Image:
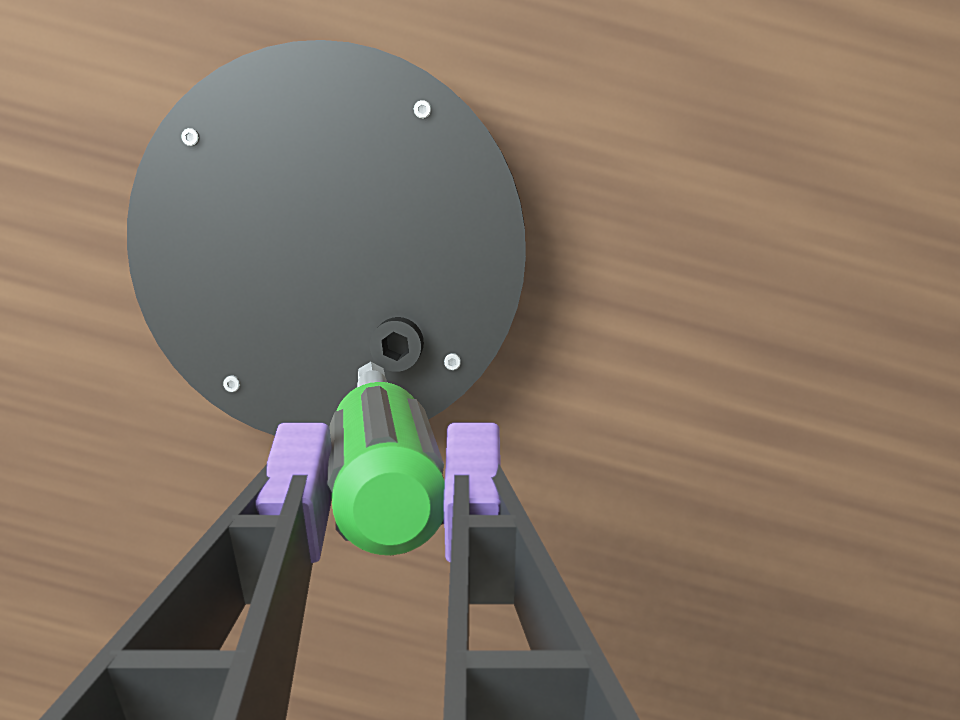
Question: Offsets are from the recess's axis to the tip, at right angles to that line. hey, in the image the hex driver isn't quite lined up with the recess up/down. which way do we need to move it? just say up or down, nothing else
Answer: up
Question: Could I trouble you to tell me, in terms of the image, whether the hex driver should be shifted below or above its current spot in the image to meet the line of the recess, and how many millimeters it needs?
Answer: Above, 6.8 mm
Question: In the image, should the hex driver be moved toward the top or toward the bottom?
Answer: Top
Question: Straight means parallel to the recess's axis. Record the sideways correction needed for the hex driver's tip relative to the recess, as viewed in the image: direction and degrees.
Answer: Right, 11°
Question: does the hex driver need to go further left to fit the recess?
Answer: no
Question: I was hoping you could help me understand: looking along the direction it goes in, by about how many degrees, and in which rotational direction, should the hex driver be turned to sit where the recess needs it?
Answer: 7° counterclockwise
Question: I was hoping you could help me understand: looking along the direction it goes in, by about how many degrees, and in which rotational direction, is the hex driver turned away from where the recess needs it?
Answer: 7° clockwise
